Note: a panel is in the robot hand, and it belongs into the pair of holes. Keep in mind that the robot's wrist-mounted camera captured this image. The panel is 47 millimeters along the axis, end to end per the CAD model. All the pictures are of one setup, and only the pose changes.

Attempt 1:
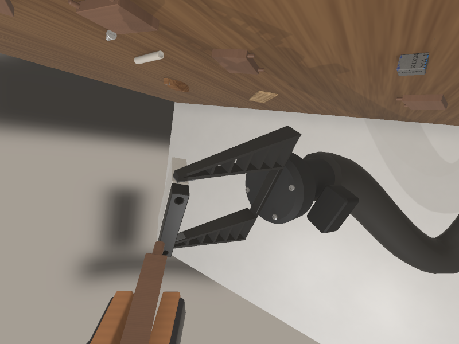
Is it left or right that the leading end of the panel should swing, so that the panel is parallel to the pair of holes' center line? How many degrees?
10° left
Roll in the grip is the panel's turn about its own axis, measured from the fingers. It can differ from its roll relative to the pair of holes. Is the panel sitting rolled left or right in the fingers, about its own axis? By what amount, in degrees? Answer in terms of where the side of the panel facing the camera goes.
16° right
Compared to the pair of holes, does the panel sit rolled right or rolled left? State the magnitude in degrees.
3° left

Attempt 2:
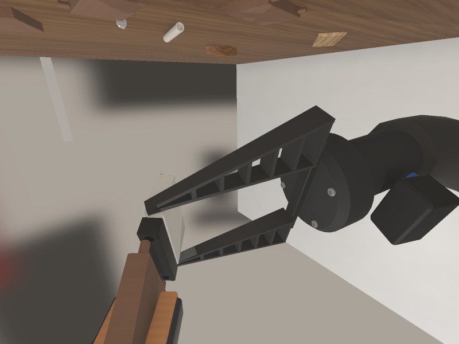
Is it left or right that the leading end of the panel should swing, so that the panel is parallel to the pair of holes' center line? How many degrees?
5° right
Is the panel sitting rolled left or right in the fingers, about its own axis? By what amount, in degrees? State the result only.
2° right
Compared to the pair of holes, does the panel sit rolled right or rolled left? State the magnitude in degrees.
1° right

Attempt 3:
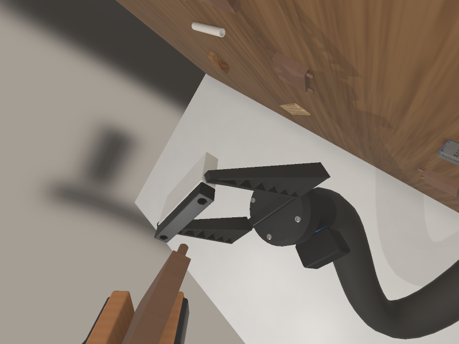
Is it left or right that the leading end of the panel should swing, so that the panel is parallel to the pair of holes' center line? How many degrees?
11° left
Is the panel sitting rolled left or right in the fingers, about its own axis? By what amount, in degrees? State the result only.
27° right
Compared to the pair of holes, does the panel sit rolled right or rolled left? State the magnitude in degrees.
11° left

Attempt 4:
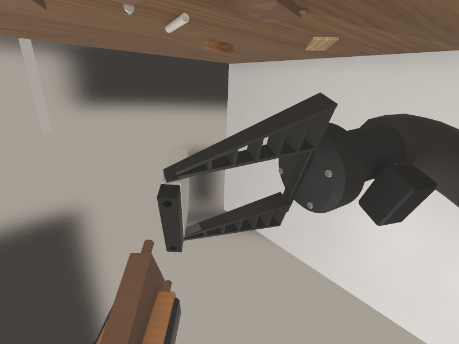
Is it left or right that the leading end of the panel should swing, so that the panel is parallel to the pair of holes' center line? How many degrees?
0°
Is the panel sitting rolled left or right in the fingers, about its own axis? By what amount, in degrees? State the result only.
0°
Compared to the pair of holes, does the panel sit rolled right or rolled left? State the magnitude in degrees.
6° left

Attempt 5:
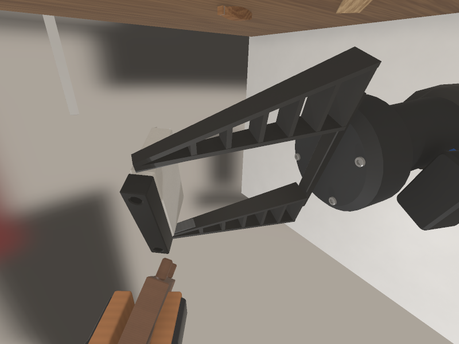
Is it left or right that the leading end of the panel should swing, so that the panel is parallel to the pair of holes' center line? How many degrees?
8° left
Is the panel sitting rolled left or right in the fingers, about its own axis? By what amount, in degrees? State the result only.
10° right
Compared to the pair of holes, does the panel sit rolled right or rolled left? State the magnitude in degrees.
10° right

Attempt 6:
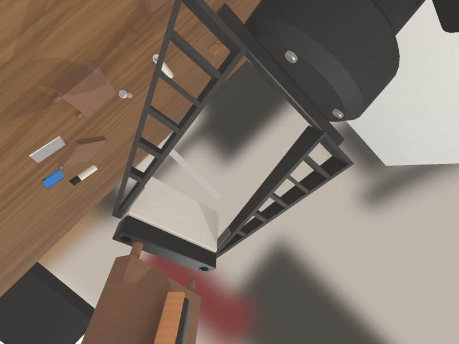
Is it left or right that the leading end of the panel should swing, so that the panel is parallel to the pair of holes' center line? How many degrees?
2° left
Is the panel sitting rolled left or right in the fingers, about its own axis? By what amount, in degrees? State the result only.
25° left
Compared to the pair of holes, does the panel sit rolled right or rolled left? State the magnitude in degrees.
23° right

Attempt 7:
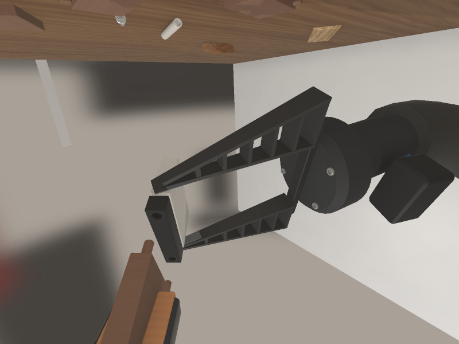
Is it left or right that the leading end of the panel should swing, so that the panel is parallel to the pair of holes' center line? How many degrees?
0°
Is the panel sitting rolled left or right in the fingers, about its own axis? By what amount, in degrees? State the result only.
0°
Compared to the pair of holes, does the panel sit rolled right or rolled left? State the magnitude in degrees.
0°

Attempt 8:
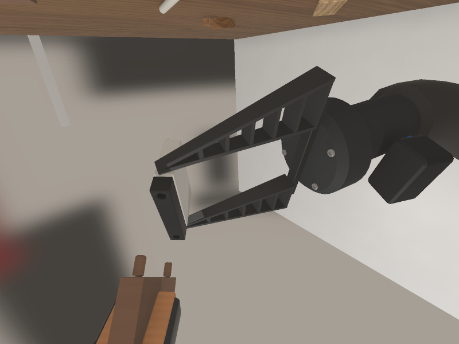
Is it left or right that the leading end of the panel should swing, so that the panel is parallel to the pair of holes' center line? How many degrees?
4° right
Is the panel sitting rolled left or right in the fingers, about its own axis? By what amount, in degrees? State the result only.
0°
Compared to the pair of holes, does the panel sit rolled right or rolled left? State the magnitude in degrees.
0°
